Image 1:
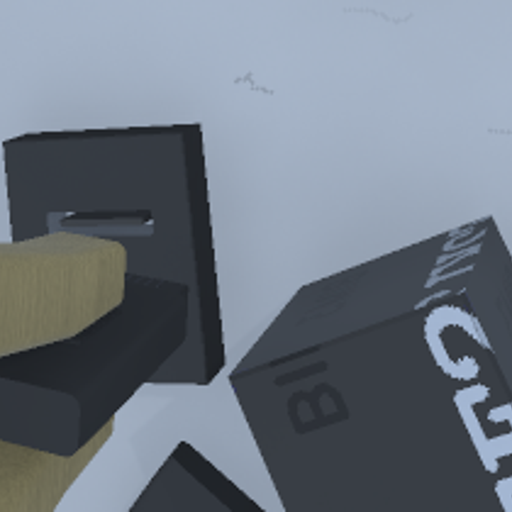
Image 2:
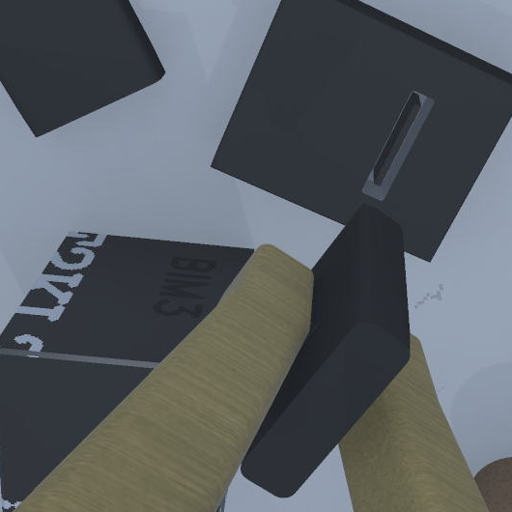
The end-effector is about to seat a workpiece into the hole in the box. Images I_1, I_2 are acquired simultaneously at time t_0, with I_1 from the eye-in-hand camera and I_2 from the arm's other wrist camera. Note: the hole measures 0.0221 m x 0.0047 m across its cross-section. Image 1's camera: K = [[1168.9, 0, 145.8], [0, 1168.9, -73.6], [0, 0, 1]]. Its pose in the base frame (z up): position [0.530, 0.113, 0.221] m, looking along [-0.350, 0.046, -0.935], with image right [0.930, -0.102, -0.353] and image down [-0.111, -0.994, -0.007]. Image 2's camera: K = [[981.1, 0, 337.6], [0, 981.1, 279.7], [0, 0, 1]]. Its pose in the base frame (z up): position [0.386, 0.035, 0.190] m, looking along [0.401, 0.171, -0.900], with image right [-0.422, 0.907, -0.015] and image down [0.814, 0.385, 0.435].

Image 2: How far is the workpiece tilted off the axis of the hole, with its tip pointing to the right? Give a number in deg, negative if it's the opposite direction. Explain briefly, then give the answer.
Tip at (336, 257)
50 mm back along its center line: (322, 413)
If it were straight, that would be at (329, 422)
The difference has a component of 6.7 px to the left
At about 7.96 px/mm, that's 6.7 / 7.96 = 0.8 mm
Its tail end leans asin(0.8 / 50) = 1° that way, so its tip points to the right
Answer: 1
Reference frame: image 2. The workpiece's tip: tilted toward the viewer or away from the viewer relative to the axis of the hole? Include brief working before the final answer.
If it were straight, the workpiece would be seen about 25° from end-on
It's seen about 23° from end-on
Its tail end leans 25 - 23 = 2° toward the viewer, so its tip points away from the viewer
Answer: away
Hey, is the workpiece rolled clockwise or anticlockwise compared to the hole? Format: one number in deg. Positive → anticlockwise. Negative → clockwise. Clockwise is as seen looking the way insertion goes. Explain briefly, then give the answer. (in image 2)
Across its tip, its midline runs from (325, 250) to (347, 264)
Matched to the hole, that would run from (324, 252) to (348, 262)
So it's rolled about 11° clockwise
Answer: -11
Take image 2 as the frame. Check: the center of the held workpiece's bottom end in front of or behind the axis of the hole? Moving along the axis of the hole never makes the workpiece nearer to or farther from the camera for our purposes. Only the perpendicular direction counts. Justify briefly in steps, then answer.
Image 2: tip at (336, 257), hole at (397, 147)
Image 1: tip at (127, 285), hole at (99, 223)
Let g be the gap along the axis, d the offset away from image 2's camera, and s the offset to the right in image 2
s ≈ -11.6 mm
In image 2 it looks 17.2 mm out along the axis: 0.31 g + 0.94 d + 0.09 s = 17.2
In image 1 it looks 0.8 mm out along the axis: 0.45 g - 0.89 d + 0.03 s = 0.8
Solving: g = 24.8 mm, d = 11.2 mm
Answer: behind
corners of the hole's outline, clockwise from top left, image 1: (46, 212), (151, 209), (153, 234), (49, 236)
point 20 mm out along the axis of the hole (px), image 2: (401, 183)
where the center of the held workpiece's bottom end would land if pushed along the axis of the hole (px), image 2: (338, 204)
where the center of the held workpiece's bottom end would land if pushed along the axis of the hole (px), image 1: (175, 249)
